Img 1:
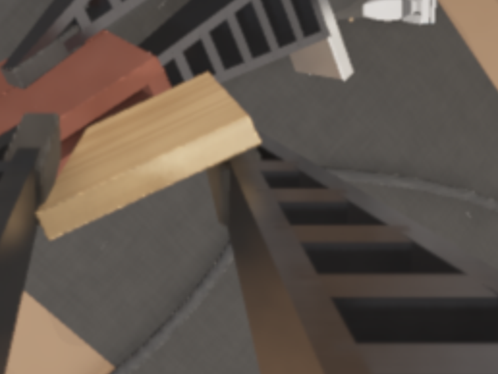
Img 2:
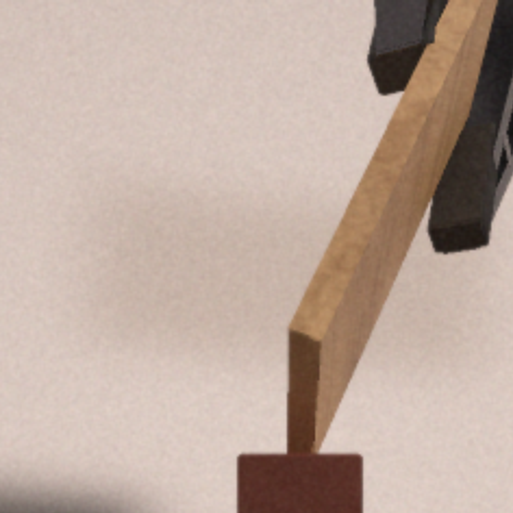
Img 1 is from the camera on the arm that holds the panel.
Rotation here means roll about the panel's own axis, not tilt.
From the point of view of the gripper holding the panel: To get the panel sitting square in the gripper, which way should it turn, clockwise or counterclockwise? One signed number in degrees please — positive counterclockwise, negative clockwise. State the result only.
-25
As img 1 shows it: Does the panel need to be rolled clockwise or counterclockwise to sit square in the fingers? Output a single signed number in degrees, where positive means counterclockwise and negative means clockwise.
-25
